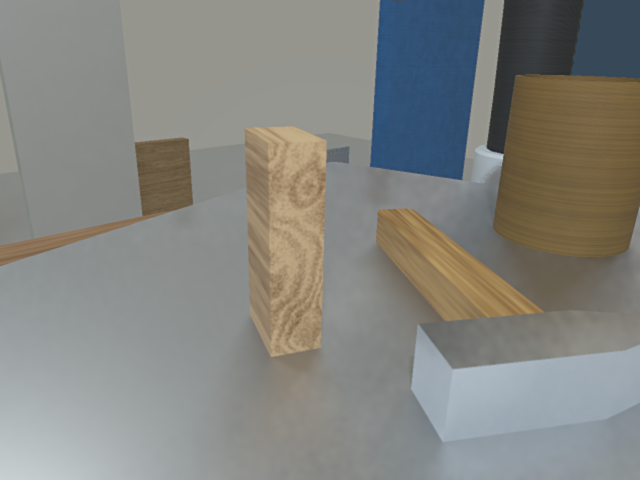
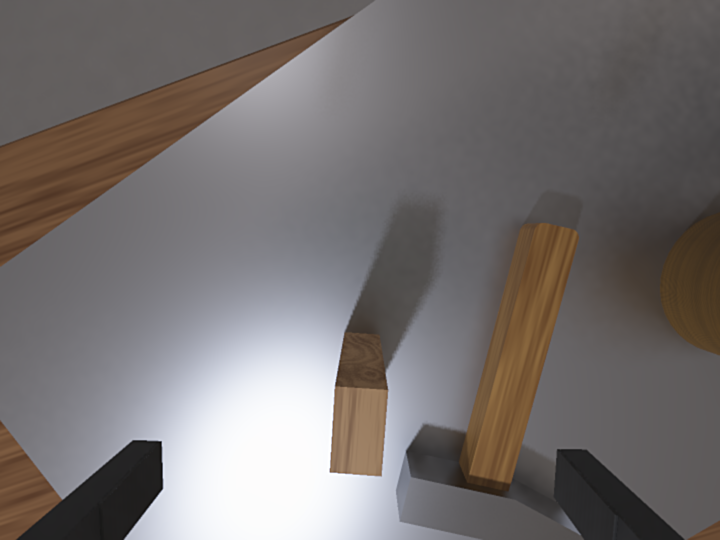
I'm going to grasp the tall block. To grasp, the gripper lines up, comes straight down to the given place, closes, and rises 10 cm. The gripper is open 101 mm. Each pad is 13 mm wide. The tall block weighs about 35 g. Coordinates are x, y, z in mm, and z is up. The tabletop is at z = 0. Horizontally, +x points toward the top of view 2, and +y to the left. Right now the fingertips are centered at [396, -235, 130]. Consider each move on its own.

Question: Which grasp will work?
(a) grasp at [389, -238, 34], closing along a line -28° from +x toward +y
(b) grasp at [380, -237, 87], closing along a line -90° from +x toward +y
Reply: (a)

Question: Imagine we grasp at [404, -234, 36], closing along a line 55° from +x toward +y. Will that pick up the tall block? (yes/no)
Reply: no

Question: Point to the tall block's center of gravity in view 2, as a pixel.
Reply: [359, 389]

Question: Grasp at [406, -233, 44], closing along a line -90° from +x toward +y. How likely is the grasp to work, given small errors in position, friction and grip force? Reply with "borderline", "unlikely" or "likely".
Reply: unlikely

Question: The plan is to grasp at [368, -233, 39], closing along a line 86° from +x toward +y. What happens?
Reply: It's held firmly, and lifts cleanly.

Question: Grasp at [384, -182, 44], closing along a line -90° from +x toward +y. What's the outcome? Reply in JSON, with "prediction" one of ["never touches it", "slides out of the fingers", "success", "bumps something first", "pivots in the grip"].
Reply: {"prediction": "bumps something first"}

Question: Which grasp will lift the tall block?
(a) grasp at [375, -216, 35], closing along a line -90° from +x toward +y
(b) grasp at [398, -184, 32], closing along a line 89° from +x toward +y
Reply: (a)

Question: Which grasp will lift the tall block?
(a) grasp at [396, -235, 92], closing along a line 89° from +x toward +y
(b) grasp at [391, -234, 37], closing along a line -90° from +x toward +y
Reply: (b)
